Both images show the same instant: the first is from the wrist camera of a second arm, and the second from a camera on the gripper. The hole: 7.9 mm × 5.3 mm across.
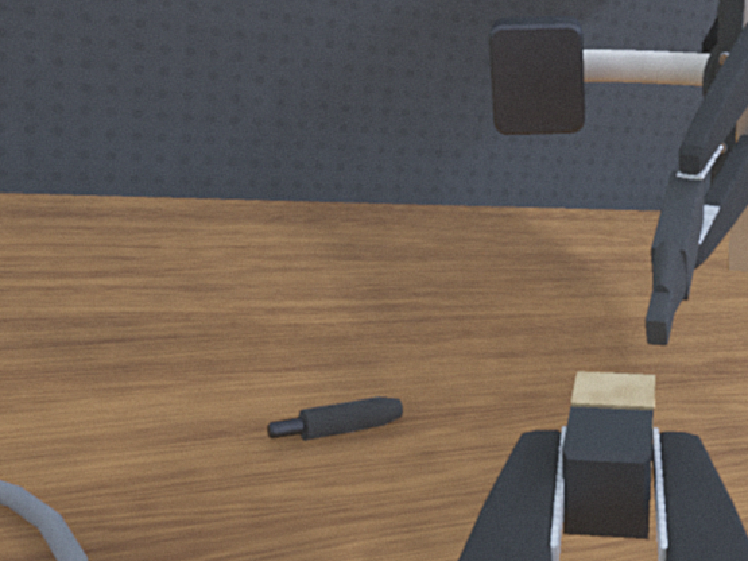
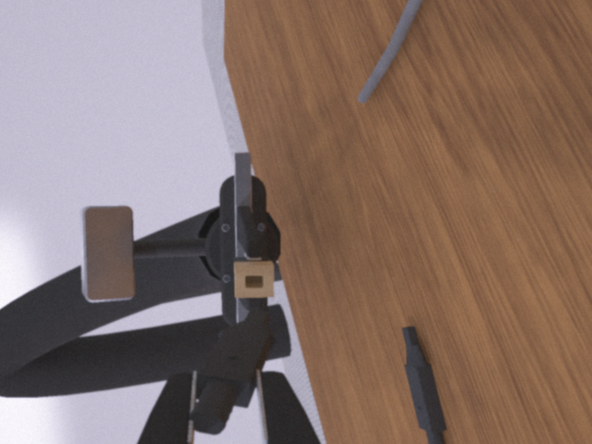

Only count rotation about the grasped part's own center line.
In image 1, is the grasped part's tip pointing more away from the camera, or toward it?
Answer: toward
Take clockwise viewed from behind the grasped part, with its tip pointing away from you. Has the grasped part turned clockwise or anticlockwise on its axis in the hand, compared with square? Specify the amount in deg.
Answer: clockwise, 3 degrees
